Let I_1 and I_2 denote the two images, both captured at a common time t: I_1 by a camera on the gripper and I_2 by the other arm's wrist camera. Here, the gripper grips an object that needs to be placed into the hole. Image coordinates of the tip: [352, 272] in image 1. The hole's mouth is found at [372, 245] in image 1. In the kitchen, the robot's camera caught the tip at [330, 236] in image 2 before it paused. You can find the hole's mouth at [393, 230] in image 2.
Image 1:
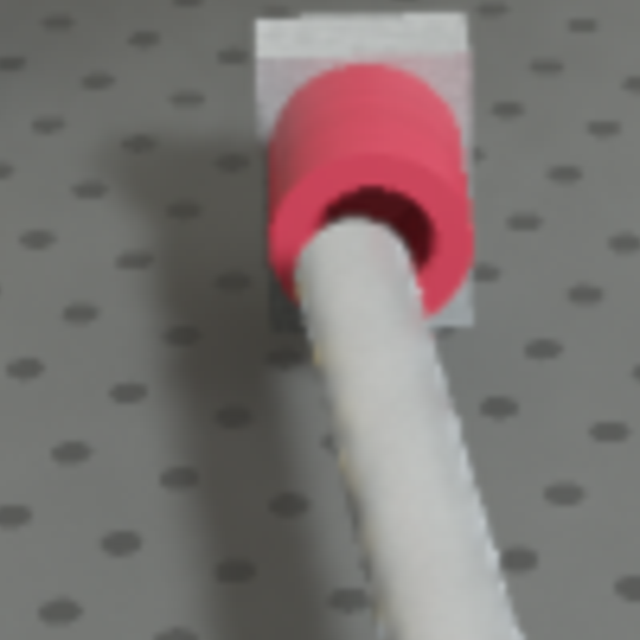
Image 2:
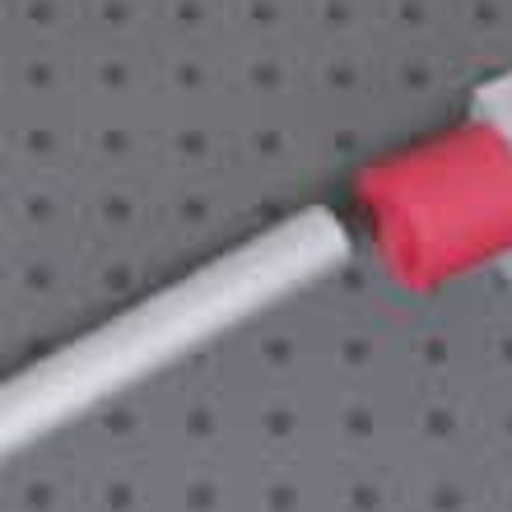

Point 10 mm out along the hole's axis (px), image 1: [377, 318]
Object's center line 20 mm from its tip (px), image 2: [175, 325]
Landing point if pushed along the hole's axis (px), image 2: [387, 210]
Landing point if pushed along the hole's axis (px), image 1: [349, 221]
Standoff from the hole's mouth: 7.1 mm
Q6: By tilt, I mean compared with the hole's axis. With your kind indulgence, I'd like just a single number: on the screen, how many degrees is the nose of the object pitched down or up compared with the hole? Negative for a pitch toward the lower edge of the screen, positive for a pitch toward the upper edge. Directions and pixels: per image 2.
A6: +5°
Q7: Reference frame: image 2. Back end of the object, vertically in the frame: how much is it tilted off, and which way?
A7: 5°, down
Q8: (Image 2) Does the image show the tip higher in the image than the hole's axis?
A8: Yes
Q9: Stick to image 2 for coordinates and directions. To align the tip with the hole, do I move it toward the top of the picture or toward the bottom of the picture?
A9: Down
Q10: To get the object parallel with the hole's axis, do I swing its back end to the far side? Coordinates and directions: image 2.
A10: Yes
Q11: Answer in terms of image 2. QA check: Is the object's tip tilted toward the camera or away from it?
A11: The tip is tilted 2° away from the camera.
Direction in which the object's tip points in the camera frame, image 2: [0.85, -0.46, 0.25]
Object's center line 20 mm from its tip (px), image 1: [393, 428]
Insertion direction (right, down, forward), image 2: [0.90, -0.38, 0.21]
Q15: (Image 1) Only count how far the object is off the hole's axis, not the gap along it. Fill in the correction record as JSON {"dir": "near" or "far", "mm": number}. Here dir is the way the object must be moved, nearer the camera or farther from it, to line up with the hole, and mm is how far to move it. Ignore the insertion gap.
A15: {"dir": "far", "mm": 2.0}
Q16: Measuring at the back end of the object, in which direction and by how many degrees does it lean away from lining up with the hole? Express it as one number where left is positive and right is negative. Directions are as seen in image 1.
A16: -6°
